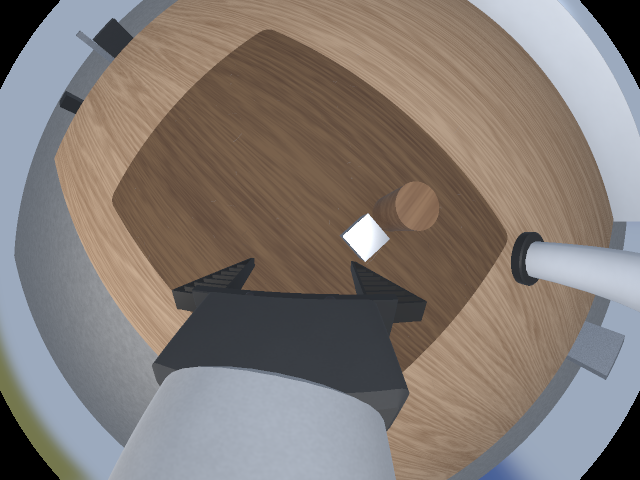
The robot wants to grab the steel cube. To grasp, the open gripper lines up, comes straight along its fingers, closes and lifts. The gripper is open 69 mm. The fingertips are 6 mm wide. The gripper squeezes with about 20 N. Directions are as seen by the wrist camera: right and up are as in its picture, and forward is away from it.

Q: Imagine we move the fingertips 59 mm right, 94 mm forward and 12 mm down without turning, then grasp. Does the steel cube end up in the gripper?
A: No.

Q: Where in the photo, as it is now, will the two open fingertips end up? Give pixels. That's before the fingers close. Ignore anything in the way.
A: [330, 264] and [389, 265]

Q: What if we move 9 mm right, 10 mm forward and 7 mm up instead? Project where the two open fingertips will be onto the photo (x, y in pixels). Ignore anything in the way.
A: [269, 251] and [361, 254]

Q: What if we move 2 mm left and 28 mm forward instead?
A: [261, 258] and [343, 261]

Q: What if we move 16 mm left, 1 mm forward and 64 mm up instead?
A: [237, 176] and [328, 176]

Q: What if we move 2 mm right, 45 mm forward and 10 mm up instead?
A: [270, 246] and [345, 249]

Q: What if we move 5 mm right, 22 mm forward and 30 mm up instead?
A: [268, 223] and [353, 225]

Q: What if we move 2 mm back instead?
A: [253, 262] and [351, 265]

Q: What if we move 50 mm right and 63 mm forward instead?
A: [323, 256] and [390, 257]

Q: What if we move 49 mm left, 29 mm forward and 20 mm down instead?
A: [214, 279] and [287, 284]
